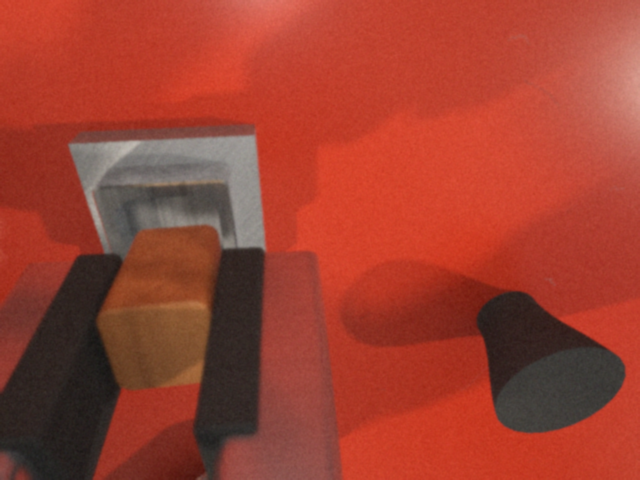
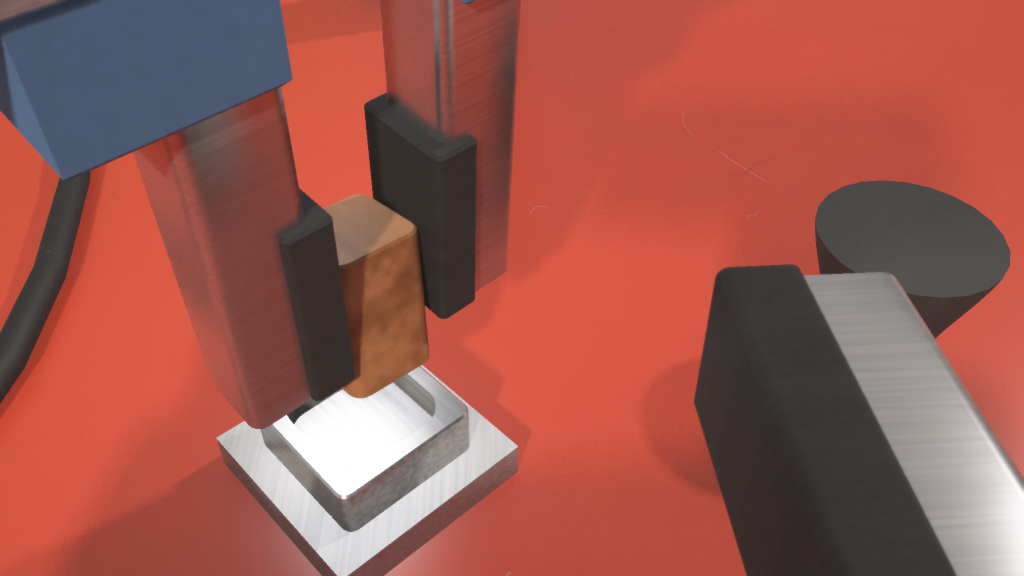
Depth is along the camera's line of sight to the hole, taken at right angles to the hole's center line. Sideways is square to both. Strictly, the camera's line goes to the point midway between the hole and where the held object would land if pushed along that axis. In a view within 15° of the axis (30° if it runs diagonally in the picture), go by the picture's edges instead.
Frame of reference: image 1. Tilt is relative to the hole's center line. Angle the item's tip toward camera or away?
toward
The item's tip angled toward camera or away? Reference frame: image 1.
away
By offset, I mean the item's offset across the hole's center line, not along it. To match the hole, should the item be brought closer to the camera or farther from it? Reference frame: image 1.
Farther
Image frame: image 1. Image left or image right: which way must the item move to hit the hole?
Image left
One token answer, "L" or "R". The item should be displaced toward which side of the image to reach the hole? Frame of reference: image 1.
L
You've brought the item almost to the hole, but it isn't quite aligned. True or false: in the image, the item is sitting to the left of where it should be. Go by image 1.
False
